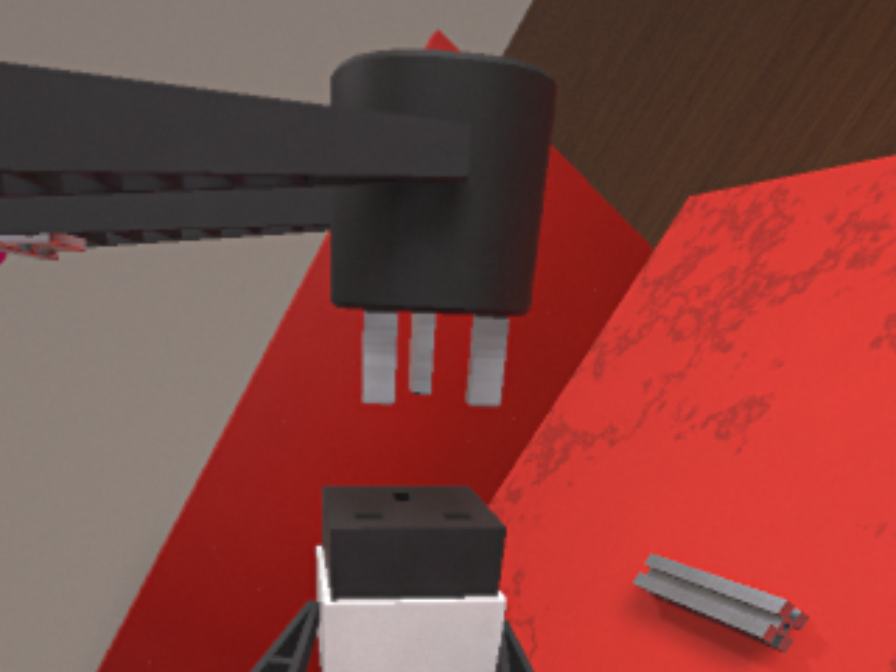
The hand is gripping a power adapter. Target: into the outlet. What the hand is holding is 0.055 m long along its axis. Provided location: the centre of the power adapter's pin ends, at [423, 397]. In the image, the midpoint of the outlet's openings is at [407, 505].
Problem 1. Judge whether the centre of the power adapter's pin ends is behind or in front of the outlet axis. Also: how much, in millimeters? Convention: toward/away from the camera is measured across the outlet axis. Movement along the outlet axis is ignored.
Hard to tell from this view: somewhere between 15 mm in front and 4 mm in front. I'd look again from closer, or from another side.

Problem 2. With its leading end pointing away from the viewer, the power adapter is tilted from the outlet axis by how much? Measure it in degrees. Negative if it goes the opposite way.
0.0
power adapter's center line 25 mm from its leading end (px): [431, 268]
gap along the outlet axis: 28 mm
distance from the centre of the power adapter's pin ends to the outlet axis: 12 mm
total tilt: 0.0°
